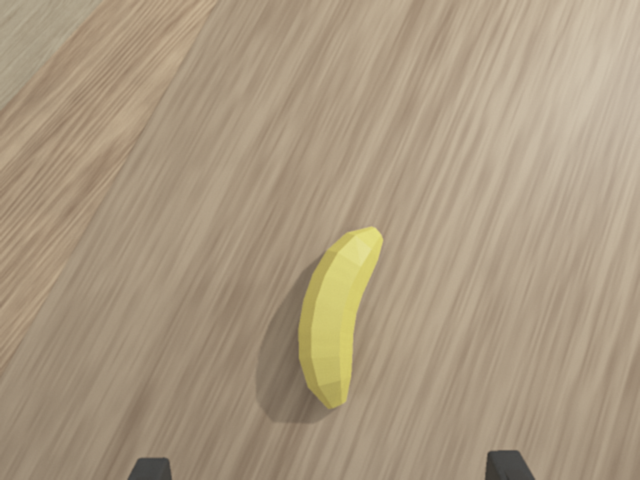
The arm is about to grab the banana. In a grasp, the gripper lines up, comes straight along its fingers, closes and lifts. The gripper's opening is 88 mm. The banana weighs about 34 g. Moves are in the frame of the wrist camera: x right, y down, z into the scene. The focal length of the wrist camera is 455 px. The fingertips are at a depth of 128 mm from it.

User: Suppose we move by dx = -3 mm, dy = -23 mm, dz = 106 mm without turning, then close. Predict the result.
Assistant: It's held firmly, and lifts cleanly.

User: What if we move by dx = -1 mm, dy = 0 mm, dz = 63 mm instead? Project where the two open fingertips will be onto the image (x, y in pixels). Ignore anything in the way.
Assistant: [218, 400] and [427, 395]

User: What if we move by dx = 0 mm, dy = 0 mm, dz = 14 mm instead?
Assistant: [187, 455] and [468, 449]

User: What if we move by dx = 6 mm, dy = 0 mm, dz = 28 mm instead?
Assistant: [217, 436] and [474, 430]

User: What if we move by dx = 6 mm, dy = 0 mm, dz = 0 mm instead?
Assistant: [195, 478] and [507, 472]

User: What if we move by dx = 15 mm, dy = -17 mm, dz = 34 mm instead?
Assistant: [244, 381] and [491, 375]
